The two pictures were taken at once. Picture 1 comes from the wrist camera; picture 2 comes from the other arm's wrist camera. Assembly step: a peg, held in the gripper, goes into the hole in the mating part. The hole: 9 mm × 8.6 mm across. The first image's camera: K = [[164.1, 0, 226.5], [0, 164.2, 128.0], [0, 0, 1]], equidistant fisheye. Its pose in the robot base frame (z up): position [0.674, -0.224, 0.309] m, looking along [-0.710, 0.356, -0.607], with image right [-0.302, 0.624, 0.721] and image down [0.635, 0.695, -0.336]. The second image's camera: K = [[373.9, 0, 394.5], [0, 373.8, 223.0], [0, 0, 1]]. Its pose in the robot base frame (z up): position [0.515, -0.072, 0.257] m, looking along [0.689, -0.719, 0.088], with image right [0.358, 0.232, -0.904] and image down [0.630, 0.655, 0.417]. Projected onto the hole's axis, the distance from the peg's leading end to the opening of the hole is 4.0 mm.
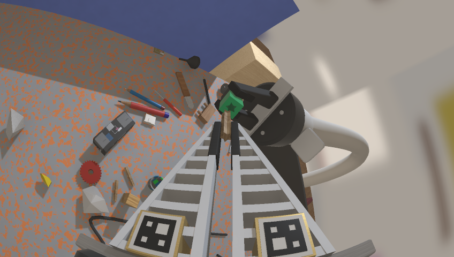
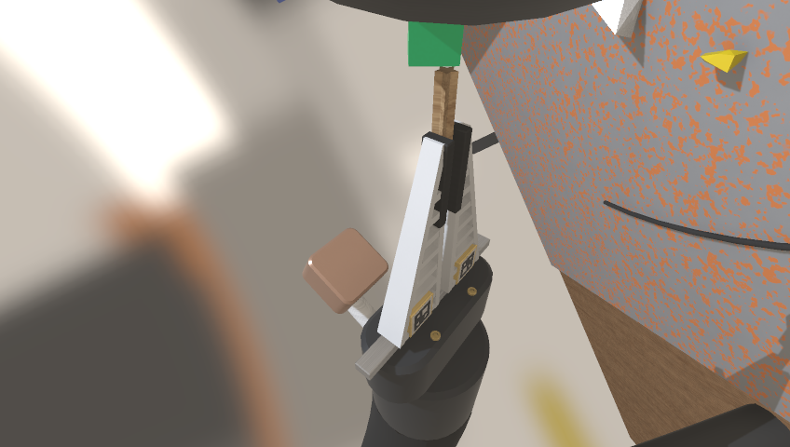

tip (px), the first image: (226, 113)
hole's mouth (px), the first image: (231, 107)
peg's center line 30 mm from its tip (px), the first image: (226, 132)
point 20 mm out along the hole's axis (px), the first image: (231, 117)
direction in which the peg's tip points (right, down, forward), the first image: [0.01, -0.49, 0.87]
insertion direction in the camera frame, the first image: [0.02, -0.47, 0.88]
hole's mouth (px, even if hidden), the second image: (432, 57)
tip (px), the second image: (446, 69)
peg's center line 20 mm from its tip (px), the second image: (442, 127)
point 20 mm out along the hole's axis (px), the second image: (429, 118)
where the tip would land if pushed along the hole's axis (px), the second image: (447, 56)
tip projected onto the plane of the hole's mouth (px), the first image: (226, 111)

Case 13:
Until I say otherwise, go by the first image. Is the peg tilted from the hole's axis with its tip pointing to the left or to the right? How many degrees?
left, 1 degree

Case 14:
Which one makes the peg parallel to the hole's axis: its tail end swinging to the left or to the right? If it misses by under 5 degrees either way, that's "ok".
ok

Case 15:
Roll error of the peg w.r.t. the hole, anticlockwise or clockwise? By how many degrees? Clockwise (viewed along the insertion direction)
anticlockwise, 24 degrees

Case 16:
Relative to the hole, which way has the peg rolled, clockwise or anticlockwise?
anticlockwise

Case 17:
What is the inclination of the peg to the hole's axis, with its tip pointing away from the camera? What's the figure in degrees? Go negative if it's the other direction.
-1

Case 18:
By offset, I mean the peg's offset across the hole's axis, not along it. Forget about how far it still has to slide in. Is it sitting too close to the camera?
No

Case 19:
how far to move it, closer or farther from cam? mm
closer, 3.4 mm

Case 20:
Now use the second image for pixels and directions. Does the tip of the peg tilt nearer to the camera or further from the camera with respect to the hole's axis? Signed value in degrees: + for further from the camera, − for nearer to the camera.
1
